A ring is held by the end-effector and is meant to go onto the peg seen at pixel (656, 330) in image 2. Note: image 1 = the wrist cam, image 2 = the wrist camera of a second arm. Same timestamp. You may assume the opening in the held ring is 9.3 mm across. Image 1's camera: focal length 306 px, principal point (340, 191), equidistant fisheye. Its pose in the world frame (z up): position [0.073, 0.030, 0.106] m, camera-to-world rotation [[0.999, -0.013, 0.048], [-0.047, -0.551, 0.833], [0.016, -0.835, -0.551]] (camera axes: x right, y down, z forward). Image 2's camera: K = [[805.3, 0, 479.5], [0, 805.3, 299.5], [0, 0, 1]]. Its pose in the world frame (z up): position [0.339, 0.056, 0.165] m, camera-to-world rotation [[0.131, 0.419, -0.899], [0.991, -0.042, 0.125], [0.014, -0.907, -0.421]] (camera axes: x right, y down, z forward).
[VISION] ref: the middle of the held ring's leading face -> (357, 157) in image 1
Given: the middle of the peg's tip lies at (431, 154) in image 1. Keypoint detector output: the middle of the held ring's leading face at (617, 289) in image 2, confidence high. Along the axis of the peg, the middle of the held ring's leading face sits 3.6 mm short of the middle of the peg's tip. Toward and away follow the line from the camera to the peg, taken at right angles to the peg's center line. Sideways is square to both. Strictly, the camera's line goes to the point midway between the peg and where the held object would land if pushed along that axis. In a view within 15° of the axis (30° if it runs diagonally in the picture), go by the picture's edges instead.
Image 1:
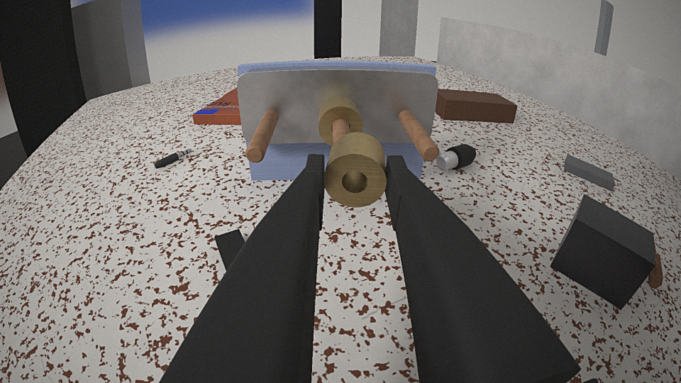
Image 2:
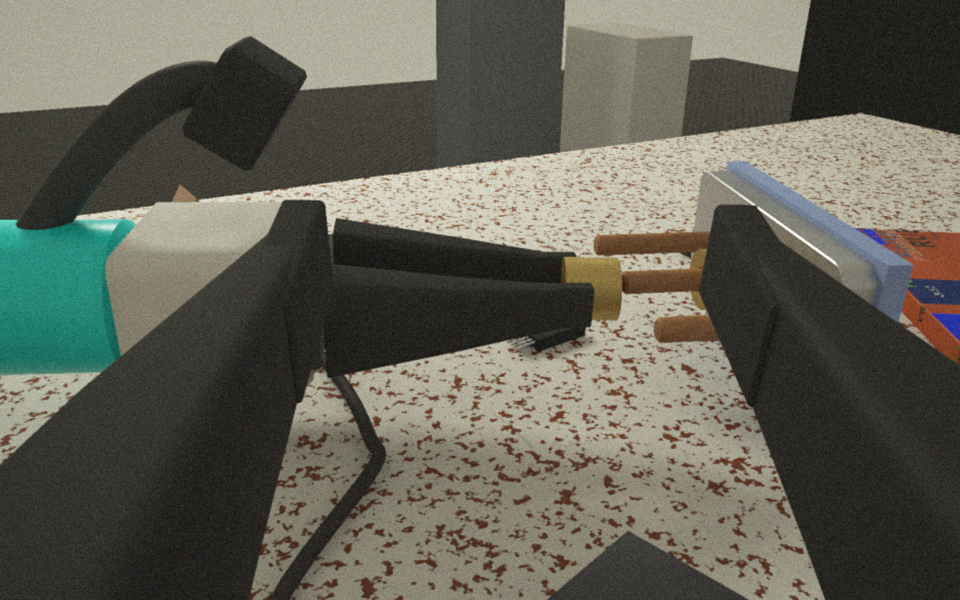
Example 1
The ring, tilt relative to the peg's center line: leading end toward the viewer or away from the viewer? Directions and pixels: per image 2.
Toward
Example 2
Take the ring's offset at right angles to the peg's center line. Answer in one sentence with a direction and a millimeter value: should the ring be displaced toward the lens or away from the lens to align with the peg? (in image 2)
It should be displaced 29.3 mm toward the lens.
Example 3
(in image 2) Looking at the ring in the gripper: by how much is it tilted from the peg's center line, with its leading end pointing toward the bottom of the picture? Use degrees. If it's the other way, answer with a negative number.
3
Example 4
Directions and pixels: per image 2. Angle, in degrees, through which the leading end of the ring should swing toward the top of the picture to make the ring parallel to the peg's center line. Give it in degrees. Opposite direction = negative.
3
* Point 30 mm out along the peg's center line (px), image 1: (455, 192)
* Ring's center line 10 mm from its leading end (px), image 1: (356, 169)
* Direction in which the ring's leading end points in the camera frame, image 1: [0.10, -0.56, 0.82]
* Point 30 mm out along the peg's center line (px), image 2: (565, 334)
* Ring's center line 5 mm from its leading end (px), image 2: (603, 288)
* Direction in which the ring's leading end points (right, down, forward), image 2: [1.00, 0.01, -0.01]
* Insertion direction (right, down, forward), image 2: [0.99, -0.04, 0.12]
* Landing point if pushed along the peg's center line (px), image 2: (626, 288)
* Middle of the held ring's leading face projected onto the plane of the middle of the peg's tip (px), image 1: (356, 153)
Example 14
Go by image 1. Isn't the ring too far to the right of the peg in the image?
No
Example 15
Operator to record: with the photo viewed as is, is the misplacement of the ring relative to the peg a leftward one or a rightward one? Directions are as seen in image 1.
Leftward
